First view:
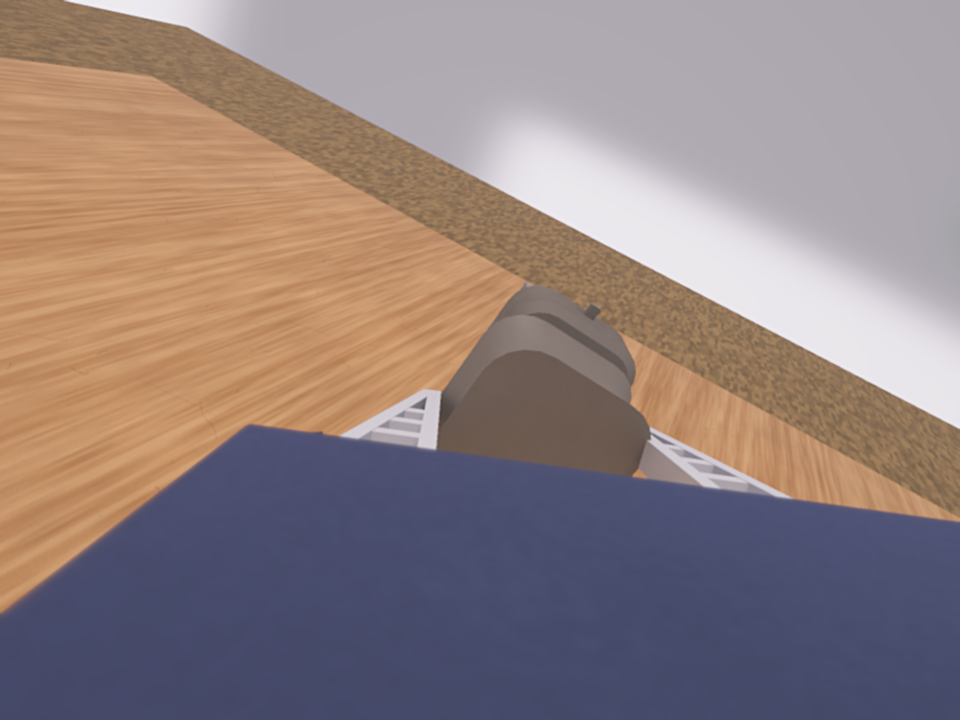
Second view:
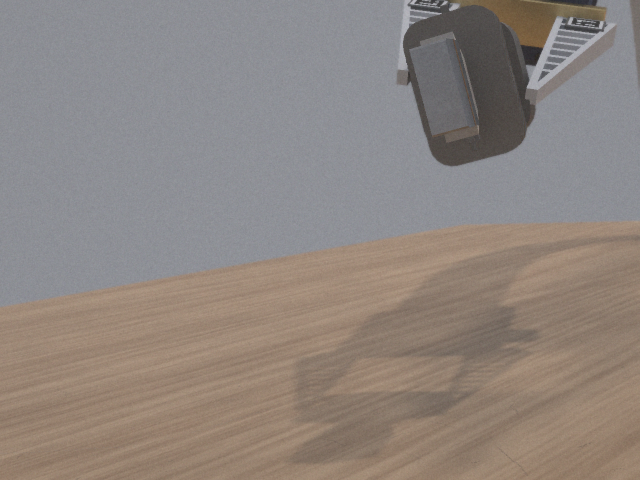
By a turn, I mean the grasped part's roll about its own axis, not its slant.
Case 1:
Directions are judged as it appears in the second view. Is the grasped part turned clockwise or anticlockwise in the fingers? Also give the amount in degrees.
Anticlockwise, 24°
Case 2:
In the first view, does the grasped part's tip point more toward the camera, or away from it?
Away
